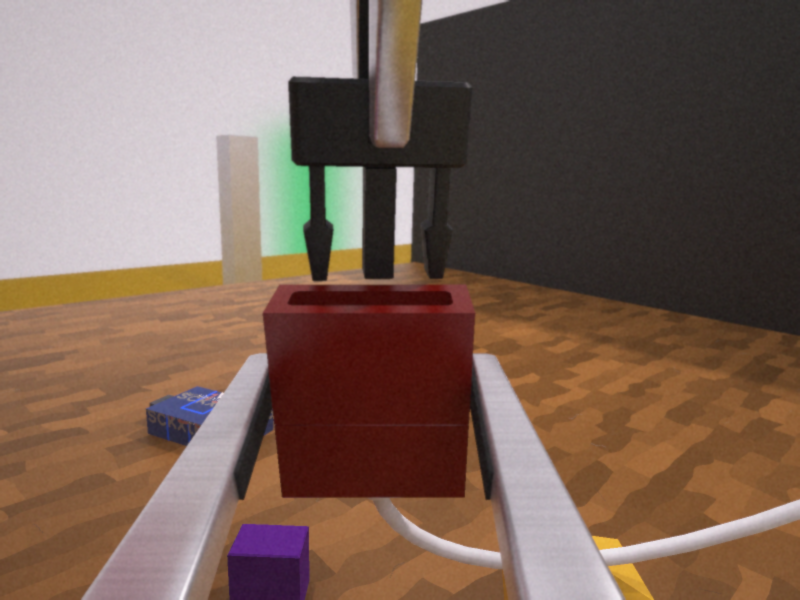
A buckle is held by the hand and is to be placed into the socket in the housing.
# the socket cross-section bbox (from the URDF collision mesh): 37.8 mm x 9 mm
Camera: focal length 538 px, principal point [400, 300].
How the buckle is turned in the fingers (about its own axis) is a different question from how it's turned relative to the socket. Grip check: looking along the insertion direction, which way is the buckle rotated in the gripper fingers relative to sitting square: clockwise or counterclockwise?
Clockwise
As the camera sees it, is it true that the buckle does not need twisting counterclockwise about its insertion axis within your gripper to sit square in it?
No
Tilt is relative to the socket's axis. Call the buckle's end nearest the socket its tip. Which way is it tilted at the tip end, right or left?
left
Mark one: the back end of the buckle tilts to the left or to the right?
right
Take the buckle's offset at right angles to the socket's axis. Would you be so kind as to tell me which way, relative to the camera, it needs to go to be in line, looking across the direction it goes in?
Toward the camera
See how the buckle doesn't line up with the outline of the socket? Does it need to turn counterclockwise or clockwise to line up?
clockwise
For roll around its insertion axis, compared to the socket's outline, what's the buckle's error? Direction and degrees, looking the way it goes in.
Counterclockwise 8.2°
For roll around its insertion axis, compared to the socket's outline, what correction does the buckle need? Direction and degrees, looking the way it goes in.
Clockwise 8.2°
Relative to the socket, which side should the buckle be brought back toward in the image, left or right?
Left
